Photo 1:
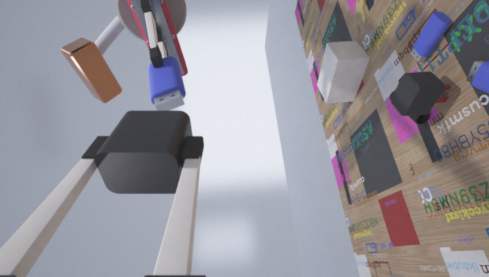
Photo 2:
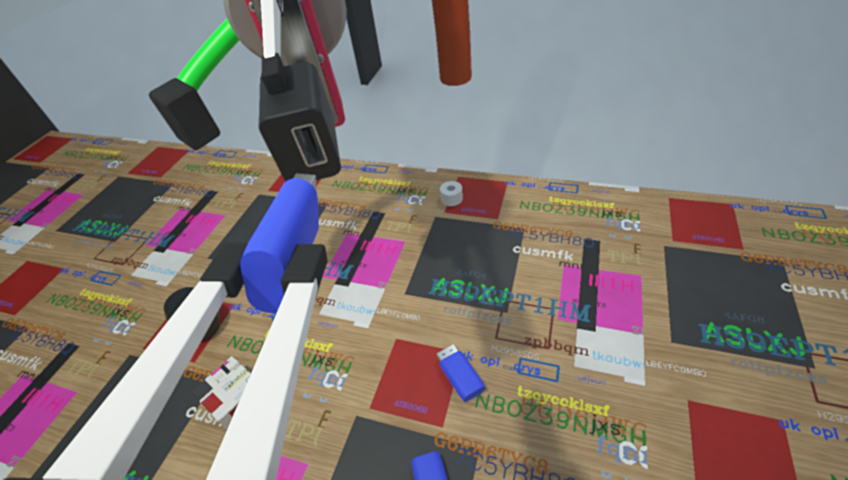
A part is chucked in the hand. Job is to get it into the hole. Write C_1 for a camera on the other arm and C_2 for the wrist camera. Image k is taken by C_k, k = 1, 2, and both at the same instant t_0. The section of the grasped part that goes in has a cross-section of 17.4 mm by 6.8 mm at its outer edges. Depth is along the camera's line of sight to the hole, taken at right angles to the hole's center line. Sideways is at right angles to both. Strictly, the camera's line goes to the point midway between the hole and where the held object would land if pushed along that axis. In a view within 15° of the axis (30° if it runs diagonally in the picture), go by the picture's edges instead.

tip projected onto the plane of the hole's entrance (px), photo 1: (158, 131)
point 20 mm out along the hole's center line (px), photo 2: (313, 179)
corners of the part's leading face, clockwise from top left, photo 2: (295, 173), (315, 174), (318, 217), (299, 215)
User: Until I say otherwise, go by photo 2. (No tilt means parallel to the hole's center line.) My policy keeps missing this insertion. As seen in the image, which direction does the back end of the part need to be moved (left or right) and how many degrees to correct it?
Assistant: Right, 15 degrees
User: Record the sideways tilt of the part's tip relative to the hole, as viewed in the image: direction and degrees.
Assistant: Right, 15°
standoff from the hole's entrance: 29 mm
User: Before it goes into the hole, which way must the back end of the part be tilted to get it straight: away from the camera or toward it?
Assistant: The back end must be tilted 13° away from the camera.
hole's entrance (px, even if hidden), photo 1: (160, 134)
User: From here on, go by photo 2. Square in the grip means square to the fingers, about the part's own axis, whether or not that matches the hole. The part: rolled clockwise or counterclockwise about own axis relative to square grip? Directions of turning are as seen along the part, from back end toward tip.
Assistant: clockwise
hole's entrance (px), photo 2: (310, 146)
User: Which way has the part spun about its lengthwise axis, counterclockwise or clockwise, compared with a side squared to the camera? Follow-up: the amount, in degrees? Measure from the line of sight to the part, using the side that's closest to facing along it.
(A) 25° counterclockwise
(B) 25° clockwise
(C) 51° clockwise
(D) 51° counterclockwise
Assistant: A
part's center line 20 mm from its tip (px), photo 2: (292, 226)
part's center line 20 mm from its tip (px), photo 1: (167, 87)
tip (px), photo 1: (170, 105)
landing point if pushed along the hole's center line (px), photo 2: (303, 146)
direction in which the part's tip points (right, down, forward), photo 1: [0.28, 0.72, -0.63]
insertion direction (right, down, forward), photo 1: [0.00, 0.60, -0.80]
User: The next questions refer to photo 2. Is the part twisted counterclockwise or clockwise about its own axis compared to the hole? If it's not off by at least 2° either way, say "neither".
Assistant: clockwise
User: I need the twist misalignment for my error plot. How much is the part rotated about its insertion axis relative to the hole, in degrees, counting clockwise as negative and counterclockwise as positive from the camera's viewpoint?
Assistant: -14°
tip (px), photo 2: (307, 196)
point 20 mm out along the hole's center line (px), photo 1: (168, 116)
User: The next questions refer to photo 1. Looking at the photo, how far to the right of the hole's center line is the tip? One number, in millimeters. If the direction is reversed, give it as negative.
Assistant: -2
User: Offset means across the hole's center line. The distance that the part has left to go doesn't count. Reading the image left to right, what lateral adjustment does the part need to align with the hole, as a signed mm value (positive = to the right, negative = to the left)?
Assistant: +2 mm
